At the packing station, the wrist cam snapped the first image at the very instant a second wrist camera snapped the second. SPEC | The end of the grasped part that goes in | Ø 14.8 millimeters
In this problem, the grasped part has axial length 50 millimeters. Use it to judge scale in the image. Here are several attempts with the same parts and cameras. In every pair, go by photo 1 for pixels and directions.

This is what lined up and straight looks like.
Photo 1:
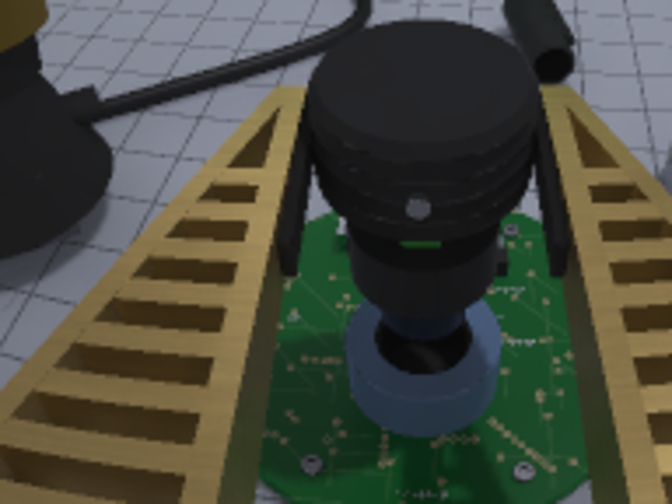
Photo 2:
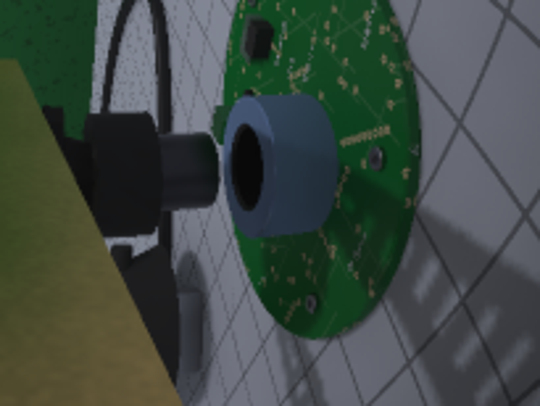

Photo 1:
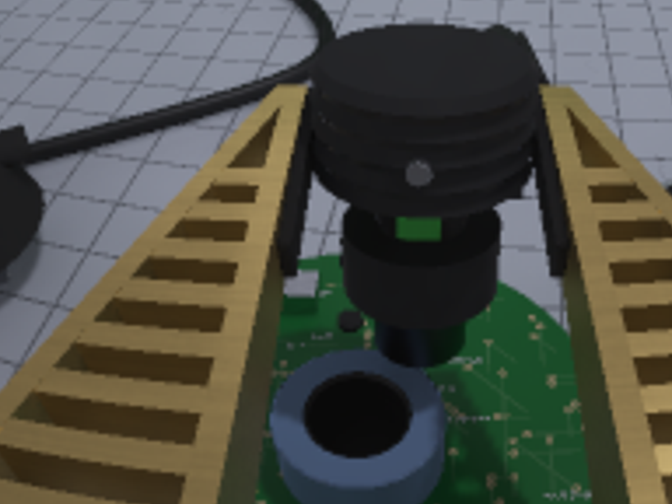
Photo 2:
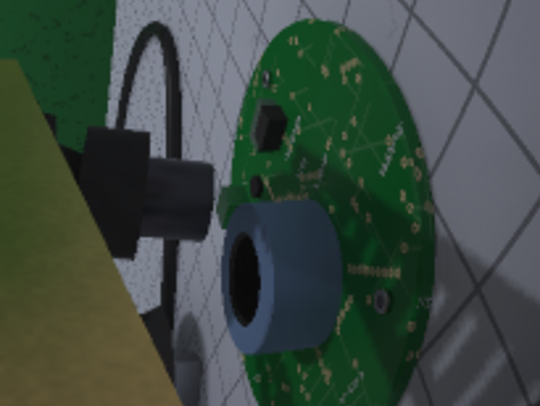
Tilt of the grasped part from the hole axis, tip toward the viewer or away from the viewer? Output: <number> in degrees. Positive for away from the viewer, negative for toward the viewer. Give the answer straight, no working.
-10

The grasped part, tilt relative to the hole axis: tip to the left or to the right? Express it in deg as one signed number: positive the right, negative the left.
-1
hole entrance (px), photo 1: (357, 413)
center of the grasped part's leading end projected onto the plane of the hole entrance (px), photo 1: (419, 363)
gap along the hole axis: 7 mm
